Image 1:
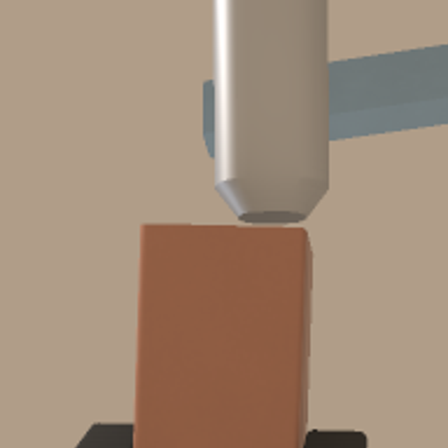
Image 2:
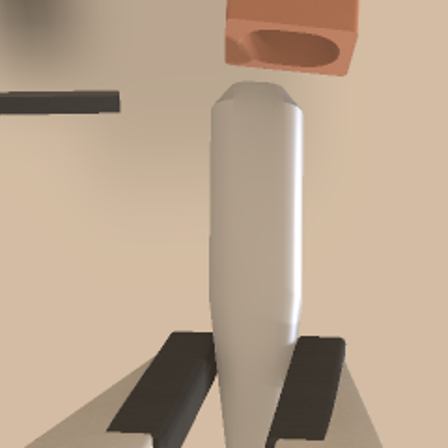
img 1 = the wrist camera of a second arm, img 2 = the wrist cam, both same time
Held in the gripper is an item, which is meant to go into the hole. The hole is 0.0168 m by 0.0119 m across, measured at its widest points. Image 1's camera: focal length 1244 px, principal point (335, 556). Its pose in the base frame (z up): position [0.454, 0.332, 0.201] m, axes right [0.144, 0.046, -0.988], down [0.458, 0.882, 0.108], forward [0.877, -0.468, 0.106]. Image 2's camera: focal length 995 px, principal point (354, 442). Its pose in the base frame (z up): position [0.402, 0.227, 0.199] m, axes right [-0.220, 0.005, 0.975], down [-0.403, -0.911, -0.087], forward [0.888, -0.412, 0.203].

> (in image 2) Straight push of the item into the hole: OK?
No. Swing the item's back end 3° left, pivoting on its leading end. Shift the item 5.0 mm right and 6.1 mm towards the camera. Then push it straight in.
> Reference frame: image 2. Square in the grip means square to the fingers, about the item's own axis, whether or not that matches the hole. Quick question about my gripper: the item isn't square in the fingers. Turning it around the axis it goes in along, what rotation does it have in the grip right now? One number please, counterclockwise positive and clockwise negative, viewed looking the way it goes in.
-10°
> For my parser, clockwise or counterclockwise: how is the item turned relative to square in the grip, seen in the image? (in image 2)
clockwise
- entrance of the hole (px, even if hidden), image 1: (230, 240)
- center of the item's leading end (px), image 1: (272, 217)
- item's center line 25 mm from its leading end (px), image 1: (270, 32)
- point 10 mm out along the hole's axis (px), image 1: (232, 164)
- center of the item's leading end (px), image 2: (257, 90)
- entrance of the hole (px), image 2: (289, 49)
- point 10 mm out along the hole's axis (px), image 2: (286, 107)
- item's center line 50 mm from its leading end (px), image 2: (255, 382)
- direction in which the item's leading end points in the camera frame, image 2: [0.00, -1.00, 0.08]
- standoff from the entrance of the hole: 4.7 mm
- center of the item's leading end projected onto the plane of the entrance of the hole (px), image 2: (258, 63)
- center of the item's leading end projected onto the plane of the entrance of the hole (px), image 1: (271, 252)
